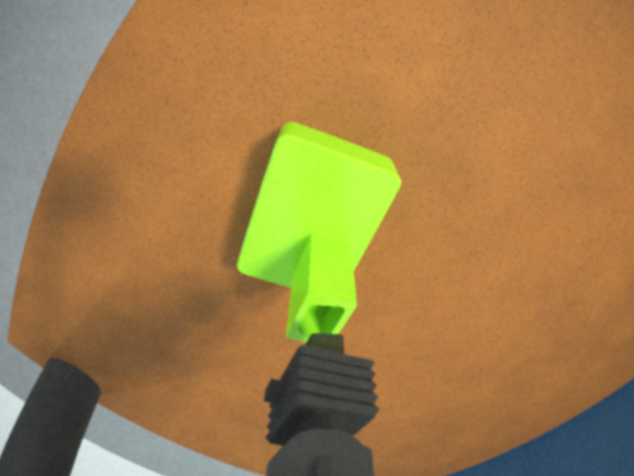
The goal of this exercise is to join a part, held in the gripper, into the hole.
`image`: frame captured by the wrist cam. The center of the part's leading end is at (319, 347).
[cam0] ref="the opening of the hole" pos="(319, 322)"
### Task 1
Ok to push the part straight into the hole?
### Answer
Not yet. Move the part 1.0 mm away from the viewer. Then slide it straight in.

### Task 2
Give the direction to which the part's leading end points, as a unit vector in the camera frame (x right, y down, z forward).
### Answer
[0.02, -0.54, 0.84]

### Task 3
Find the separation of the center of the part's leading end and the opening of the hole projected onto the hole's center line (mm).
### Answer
13.6

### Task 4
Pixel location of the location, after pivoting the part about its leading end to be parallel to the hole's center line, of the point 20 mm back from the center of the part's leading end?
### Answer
(318, 391)

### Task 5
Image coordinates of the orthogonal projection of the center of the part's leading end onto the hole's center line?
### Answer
(318, 348)

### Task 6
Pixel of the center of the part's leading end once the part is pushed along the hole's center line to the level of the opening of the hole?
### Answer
(319, 321)
